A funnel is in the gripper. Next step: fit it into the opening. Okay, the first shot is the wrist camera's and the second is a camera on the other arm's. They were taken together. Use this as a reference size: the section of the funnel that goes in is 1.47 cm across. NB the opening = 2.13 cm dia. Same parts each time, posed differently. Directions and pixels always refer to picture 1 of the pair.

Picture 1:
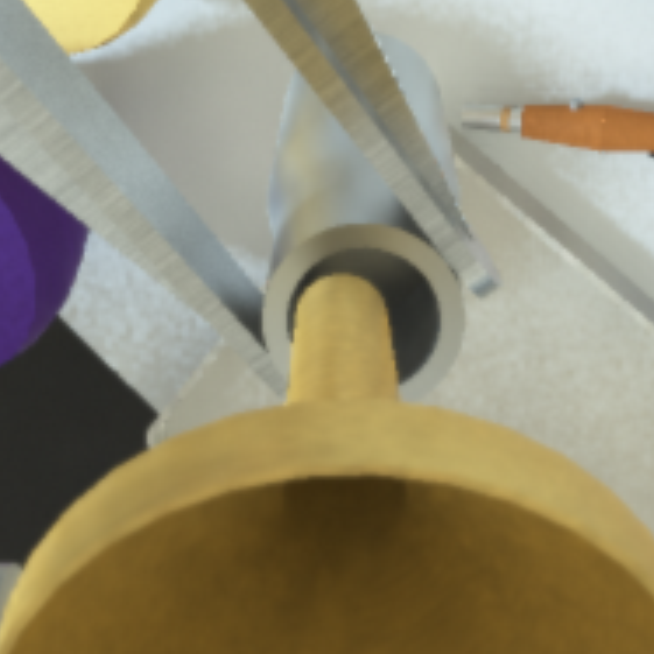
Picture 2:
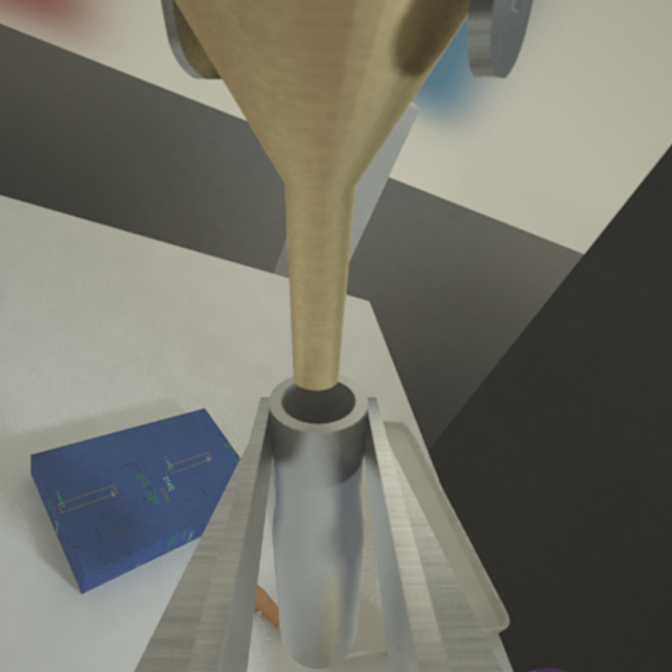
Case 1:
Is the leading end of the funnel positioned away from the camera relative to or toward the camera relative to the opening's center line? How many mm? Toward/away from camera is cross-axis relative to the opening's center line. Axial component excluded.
toward, 4.9 mm
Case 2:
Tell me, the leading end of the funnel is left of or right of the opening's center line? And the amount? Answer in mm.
left, 3.0 mm
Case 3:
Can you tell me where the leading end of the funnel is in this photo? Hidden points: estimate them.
(341, 316)
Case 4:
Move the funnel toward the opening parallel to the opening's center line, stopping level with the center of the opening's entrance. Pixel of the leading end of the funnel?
(342, 287)
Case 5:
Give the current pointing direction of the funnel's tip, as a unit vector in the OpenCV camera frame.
[-0.03, -0.52, 0.85]

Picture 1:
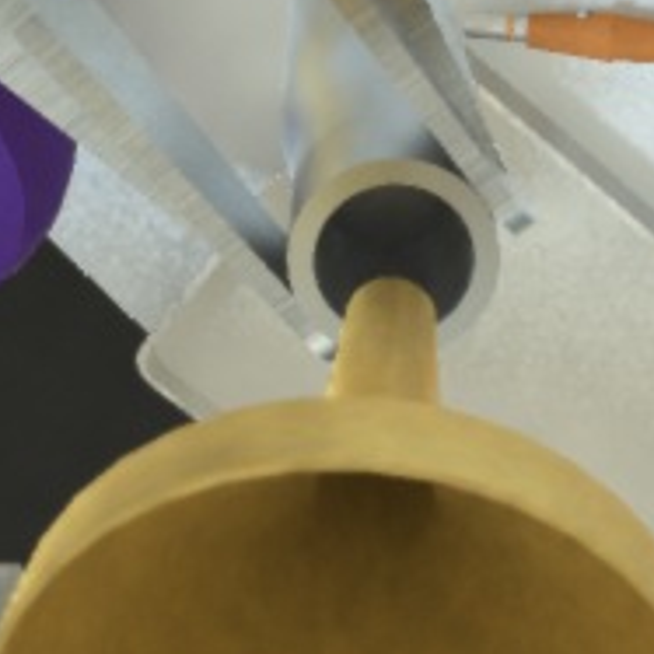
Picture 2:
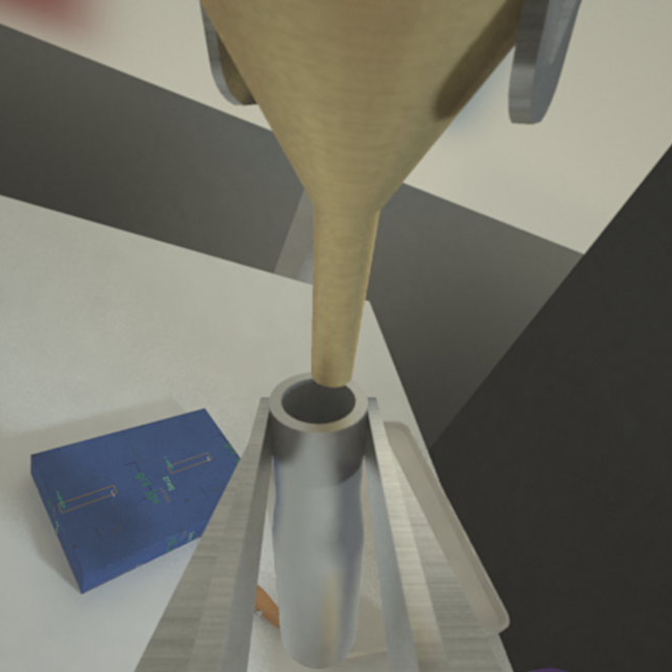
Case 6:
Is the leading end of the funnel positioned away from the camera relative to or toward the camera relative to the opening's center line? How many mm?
away, 5.4 mm
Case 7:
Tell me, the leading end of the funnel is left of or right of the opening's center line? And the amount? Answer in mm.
left, 1.1 mm
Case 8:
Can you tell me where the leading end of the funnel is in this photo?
(390, 319)
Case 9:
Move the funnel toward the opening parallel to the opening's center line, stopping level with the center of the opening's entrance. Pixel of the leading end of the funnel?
(389, 301)
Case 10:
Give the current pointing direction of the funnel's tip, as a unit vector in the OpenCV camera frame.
[0.04, -0.52, 0.85]
